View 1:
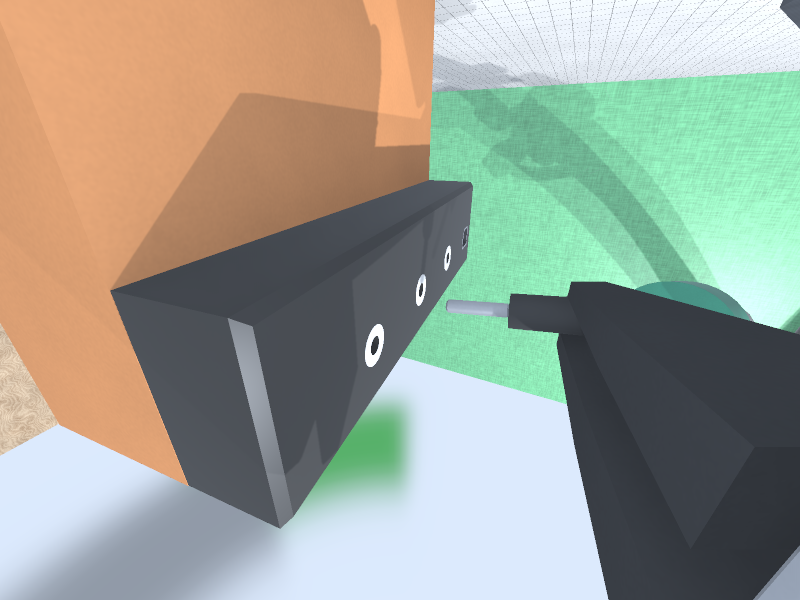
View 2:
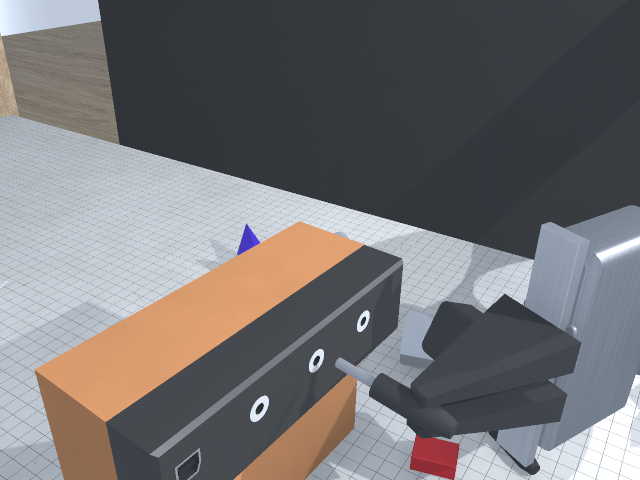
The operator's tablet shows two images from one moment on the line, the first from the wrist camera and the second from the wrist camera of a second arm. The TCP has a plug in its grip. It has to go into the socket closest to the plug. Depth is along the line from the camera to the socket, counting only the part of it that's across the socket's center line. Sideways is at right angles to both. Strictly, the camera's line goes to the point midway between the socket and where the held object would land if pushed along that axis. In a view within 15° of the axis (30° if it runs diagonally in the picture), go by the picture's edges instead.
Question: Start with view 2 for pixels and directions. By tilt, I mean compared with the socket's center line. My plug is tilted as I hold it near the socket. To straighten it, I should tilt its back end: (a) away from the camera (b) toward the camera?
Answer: b
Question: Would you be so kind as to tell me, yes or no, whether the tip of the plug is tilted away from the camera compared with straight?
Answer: No
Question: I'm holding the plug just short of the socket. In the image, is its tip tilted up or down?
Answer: Up
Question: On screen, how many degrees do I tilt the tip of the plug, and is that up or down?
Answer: 4°, down
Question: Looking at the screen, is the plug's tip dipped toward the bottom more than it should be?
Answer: No
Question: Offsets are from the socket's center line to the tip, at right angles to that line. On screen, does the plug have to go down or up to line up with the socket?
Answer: Down
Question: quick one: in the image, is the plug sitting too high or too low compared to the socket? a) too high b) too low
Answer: a
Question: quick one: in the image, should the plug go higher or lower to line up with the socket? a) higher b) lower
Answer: b
